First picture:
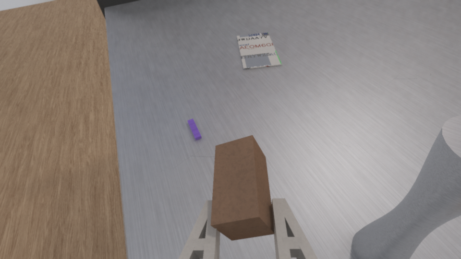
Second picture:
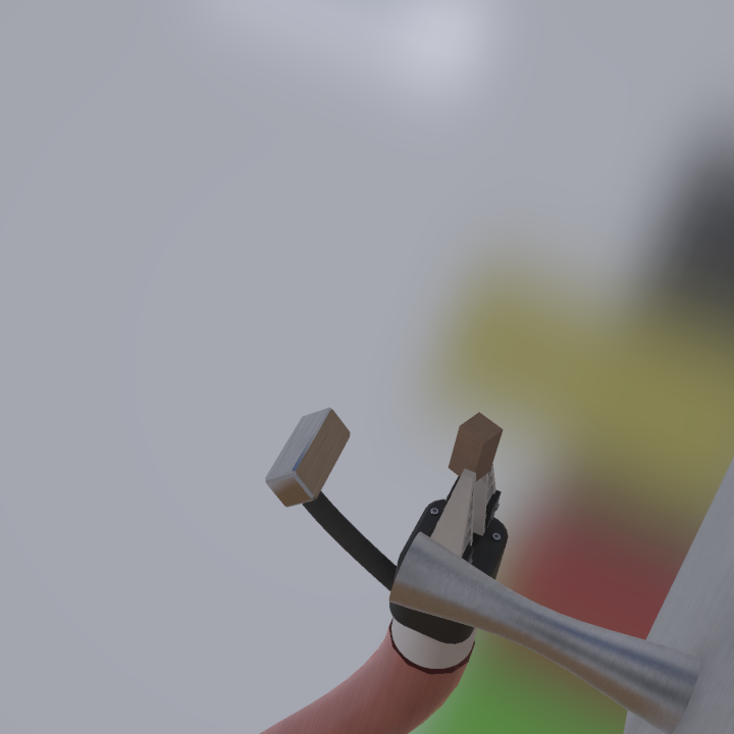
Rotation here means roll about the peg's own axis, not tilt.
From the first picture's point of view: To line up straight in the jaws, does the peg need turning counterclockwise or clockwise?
clockwise

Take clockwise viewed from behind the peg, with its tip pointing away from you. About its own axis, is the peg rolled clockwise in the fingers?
no

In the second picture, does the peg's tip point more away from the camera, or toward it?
toward

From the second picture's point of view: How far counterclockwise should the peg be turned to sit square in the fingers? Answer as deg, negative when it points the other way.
20
